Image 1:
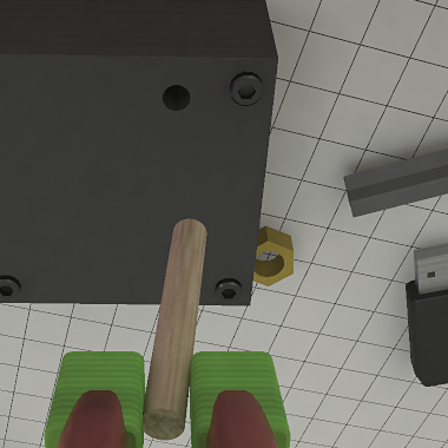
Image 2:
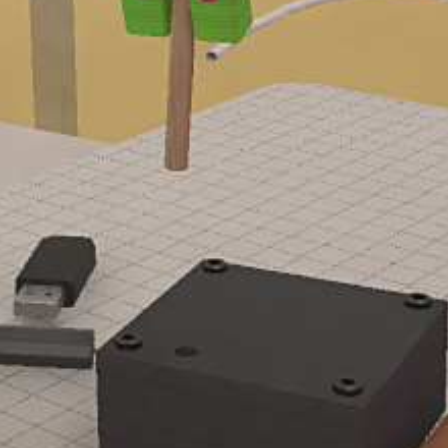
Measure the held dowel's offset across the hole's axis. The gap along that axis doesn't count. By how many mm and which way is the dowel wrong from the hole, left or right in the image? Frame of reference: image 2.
1.6 mm left

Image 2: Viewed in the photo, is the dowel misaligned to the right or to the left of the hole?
Left

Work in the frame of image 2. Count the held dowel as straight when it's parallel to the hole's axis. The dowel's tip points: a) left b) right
a

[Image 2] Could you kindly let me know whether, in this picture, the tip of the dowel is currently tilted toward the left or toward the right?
The tip is tilted toward the left.

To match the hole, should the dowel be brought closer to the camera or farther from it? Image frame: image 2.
Closer

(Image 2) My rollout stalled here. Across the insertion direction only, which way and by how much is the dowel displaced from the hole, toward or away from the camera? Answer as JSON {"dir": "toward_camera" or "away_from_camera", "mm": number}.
{"dir": "away_from_camera", "mm": 0.6}

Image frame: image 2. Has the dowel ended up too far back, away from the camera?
Yes

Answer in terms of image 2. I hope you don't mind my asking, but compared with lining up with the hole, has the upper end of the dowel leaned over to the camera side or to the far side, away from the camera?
Camera side

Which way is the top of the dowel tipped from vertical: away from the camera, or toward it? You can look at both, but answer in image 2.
toward
